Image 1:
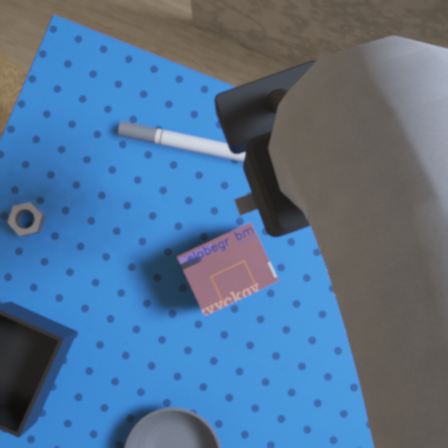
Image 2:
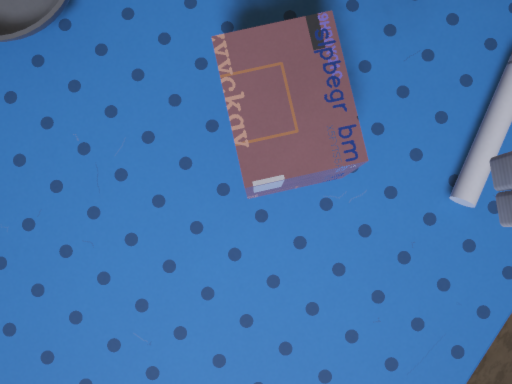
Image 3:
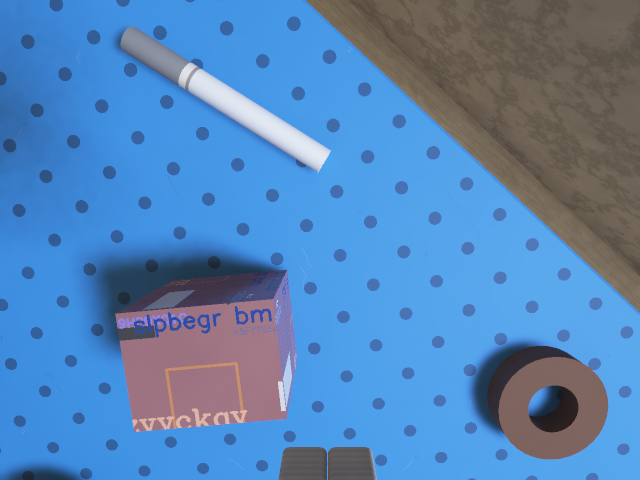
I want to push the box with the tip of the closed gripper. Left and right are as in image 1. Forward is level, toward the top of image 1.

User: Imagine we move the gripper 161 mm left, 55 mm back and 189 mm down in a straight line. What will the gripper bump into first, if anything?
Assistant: Nothing
